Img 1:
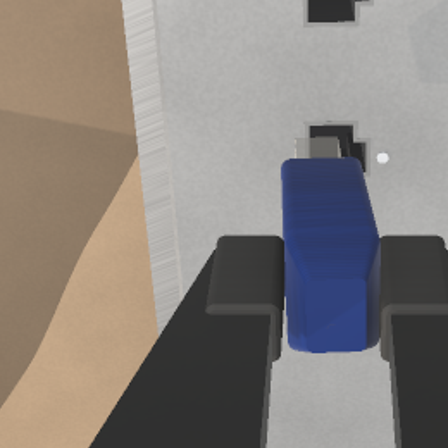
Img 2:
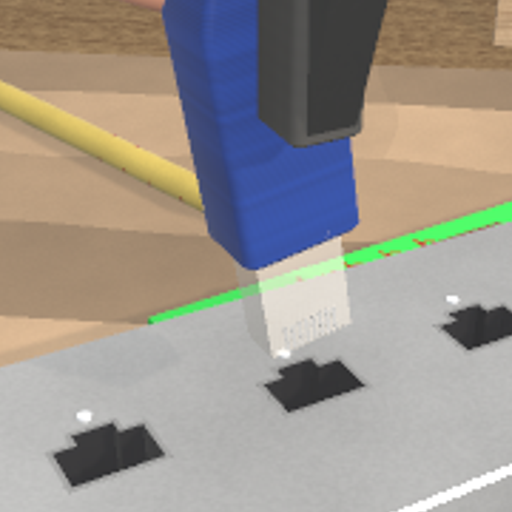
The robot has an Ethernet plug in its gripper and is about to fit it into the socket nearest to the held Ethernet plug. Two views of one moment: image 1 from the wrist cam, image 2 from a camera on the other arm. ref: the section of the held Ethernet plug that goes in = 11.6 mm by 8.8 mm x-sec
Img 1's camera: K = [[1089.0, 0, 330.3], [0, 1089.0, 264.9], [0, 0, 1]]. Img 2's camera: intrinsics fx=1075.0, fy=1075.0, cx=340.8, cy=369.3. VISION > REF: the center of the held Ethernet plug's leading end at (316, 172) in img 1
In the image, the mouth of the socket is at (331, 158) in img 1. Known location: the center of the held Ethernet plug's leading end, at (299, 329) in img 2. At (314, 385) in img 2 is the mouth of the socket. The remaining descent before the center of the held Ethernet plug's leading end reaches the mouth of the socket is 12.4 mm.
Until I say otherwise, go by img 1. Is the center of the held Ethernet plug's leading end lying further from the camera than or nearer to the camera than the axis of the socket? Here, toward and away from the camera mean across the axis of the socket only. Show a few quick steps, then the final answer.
Img 1: tip at (316, 172), socket at (331, 158)
Img 2: tip at (299, 329), socket at (314, 385)
Let g be the gap along the axis, d the offset away from img 1's camera, and s the offset to the right in img 1
s ≈ -2.6 mm
In img 1 it looks 1.9 mm out along the axis: 0.47 g + 0.88 d + 0.01 s = 1.9
In img 2 it looks 7.2 mm out along the axis: 0.8 g + 0.35 d + 0.48 s = 7.2
Solving: g = 12.5 mm, d = -4.5 mm
Answer: nearer
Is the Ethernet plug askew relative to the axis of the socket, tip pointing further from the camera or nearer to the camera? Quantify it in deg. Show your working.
Tip at (316, 172)
30 mm back along its center line: (327, 249)
If it were straight, that would be at (326, 279)
The difference has a component of 27.8 px nearer to the camera
At about 6.25 px/mm, that's 27.8 / 6.25 = 4.4 mm
Its tail end leans asin(4.4 / 30) = 8° that way, so its tip points further from the camera
Answer: further, 8°
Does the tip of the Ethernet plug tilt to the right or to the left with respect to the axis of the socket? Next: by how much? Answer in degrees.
left, 1°
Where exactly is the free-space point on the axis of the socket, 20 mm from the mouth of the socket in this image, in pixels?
(338, 219)
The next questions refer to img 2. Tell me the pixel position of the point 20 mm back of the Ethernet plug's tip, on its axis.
(278, 195)
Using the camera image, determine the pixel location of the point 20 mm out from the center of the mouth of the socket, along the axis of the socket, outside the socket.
(316, 260)
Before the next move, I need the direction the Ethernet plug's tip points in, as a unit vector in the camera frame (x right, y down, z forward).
[0.10, 0.76, 0.64]
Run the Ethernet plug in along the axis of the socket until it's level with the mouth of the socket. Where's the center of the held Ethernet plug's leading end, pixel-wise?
(299, 405)
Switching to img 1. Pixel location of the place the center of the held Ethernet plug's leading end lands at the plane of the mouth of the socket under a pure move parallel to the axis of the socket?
(313, 136)
